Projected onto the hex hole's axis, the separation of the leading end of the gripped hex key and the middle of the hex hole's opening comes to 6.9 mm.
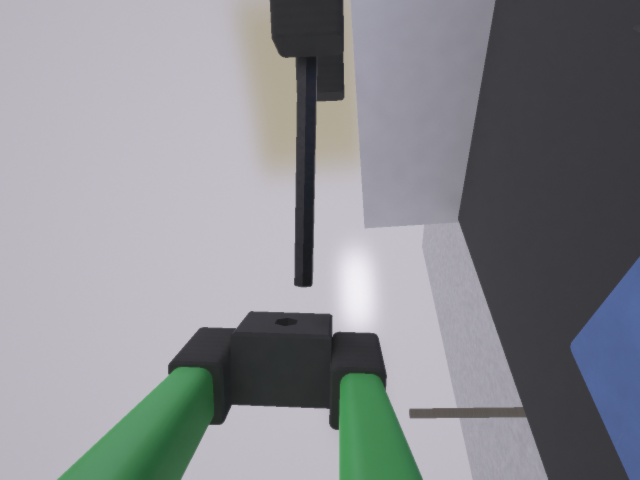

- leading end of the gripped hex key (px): (303, 285)
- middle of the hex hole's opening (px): (286, 321)
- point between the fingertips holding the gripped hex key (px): (316, 76)
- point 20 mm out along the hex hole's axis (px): (287, 234)
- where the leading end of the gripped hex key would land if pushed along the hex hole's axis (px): (303, 313)
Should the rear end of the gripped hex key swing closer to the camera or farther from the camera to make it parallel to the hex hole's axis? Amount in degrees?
closer, 0.7°
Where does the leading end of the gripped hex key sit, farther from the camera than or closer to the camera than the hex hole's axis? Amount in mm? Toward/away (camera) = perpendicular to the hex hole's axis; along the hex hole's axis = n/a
farther, 6 mm
